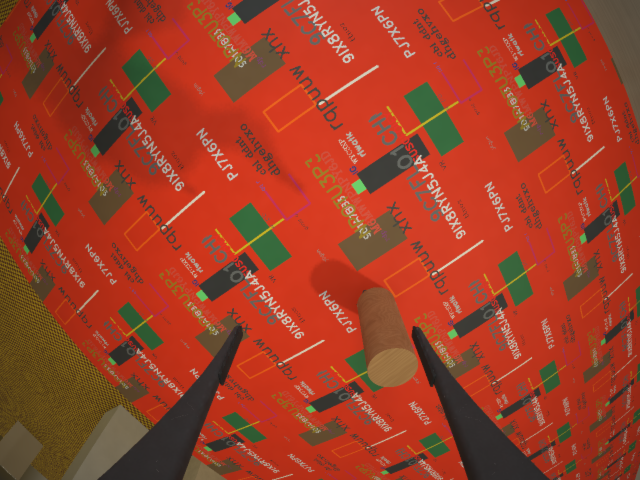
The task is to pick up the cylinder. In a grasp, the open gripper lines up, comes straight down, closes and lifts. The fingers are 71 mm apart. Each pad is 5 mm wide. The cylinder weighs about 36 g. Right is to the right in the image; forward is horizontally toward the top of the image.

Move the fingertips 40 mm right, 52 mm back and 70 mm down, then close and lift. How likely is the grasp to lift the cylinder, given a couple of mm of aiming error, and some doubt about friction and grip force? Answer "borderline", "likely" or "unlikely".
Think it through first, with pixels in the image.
Open fingertips: [333, 340] and [435, 336]
Their height above the table: 49 mm
Way in: clear.
The fingers overlap it by 32 mm from their tips.
Width at the pads: 30 mm
Once gripped, the pads press on it head-on.
Weight: about 36 g
Center of mass: [383, 331], 0 mm horizontally from the middle of where it's gripped
The pads can hold that.
Answer: likely
